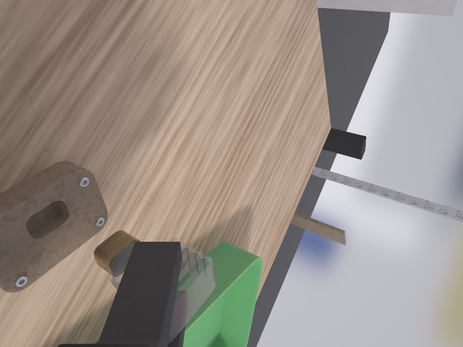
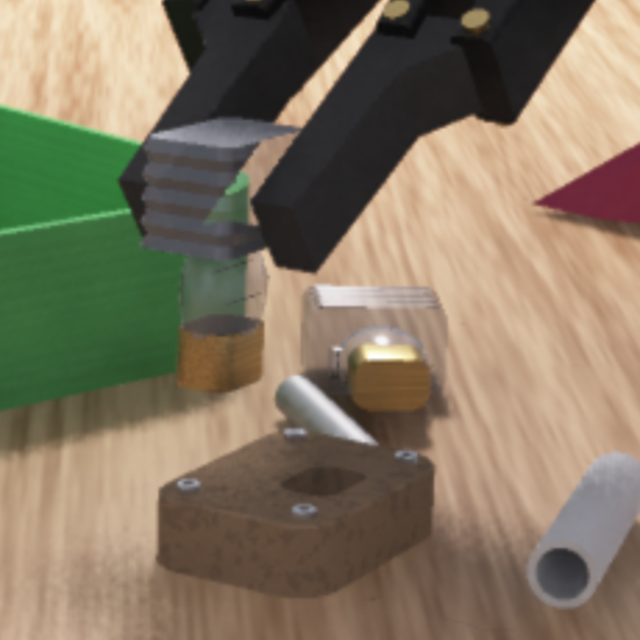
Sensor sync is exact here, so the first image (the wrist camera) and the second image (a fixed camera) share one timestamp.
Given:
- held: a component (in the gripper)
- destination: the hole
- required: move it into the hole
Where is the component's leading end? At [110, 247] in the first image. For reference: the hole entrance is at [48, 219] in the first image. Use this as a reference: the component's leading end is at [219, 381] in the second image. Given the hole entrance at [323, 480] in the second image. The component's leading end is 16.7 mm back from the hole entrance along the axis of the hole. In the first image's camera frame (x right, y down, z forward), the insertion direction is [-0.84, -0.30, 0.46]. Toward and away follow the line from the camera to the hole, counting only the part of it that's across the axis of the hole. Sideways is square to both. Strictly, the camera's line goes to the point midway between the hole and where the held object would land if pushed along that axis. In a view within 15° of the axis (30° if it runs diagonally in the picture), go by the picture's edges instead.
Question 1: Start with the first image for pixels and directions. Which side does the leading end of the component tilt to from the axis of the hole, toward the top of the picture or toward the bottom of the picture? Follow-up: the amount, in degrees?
1.9° up
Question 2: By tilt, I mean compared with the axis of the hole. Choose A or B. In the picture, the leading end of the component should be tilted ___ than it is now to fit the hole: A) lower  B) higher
A
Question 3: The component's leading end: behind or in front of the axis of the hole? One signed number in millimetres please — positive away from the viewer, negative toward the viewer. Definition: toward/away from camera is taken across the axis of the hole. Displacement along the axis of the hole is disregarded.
17.1
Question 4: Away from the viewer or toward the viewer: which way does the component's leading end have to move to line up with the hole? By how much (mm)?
17.1 mm toward
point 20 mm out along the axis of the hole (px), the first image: [83, 241]
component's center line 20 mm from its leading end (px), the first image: [146, 271]
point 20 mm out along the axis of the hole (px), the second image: [327, 363]
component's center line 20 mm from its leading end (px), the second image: [224, 261]
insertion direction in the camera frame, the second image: [-0.04, 0.98, 0.20]
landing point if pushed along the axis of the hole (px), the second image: [216, 479]
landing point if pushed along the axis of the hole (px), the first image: [83, 230]
